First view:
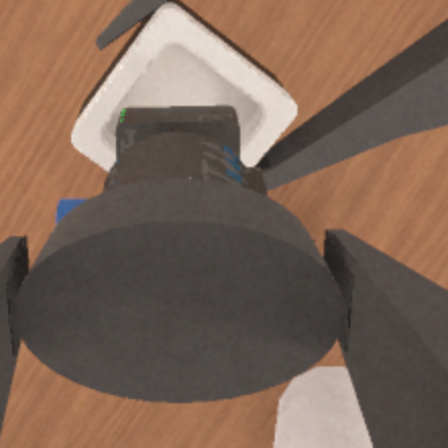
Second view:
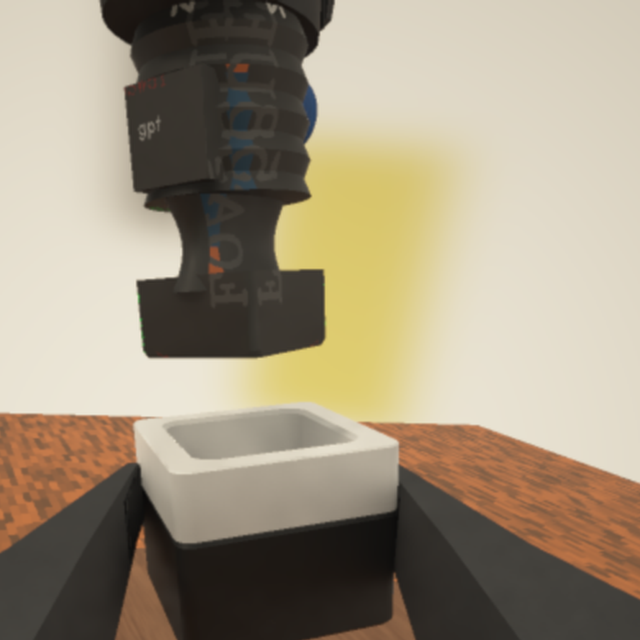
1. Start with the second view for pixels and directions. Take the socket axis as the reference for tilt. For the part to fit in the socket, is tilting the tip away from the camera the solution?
Yes
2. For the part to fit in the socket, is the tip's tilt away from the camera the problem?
No
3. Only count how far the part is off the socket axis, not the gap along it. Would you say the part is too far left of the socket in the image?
Yes
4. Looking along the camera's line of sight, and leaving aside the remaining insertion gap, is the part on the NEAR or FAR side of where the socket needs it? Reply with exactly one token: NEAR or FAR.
FAR
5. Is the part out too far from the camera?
Yes
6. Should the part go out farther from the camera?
No
